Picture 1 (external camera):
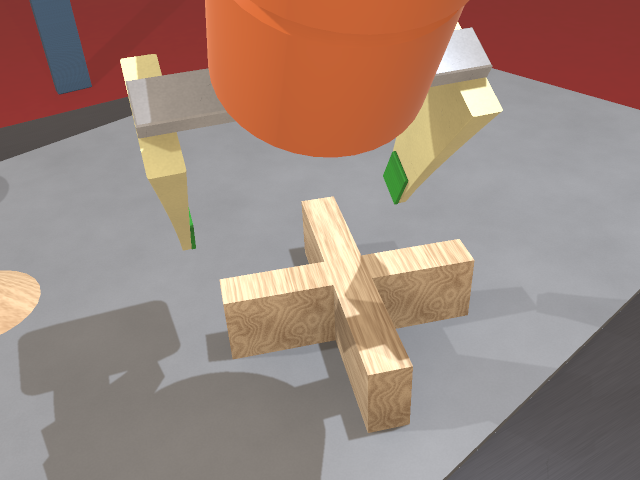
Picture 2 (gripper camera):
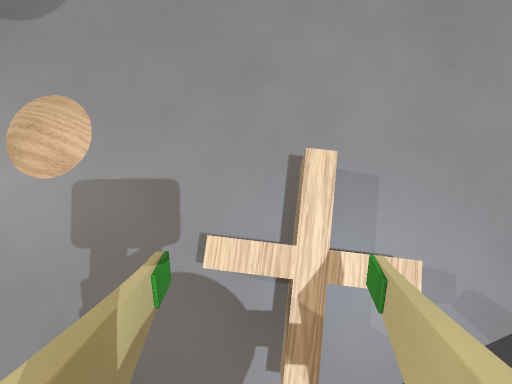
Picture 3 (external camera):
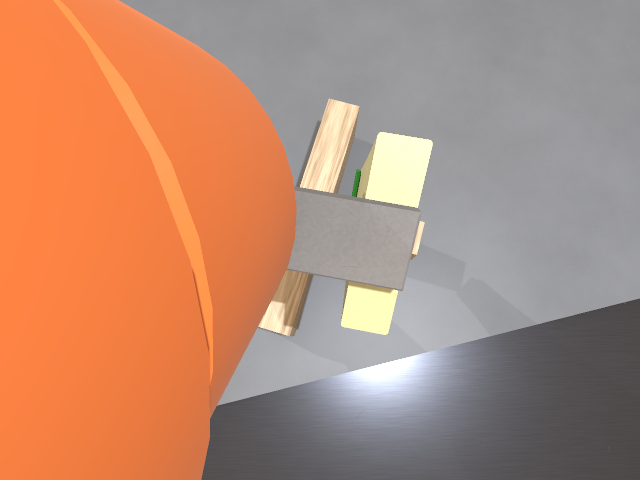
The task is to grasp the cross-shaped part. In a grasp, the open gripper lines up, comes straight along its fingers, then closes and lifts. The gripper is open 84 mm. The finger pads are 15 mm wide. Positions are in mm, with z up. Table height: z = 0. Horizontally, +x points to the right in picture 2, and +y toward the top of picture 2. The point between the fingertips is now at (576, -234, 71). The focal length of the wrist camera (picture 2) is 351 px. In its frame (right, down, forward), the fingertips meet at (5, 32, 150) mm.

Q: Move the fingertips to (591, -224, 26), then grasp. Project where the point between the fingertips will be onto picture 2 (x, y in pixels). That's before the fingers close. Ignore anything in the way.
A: (295, 247)

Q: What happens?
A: A finger hits the cross-shaped part on the way in.
